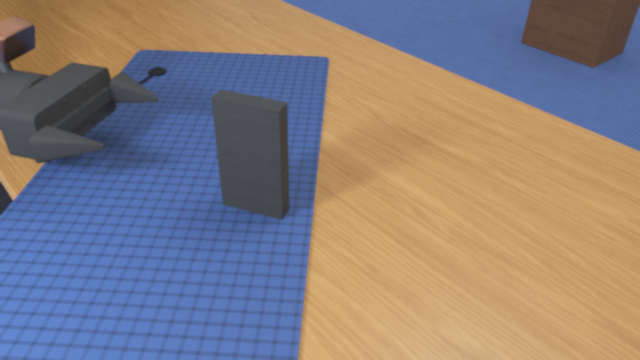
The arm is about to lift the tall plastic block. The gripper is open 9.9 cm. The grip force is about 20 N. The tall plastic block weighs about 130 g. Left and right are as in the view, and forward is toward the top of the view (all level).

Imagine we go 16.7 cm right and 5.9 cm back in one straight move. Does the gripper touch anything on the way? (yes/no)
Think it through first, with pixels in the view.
Path of the gripper's tip: (132, 121) to (293, 155)
Height above the table: 6.2 cm to 6.2 cm
After 16.4 cm, the body of the gripper hits the tall plastic block at (216, 146).
Answer: yes
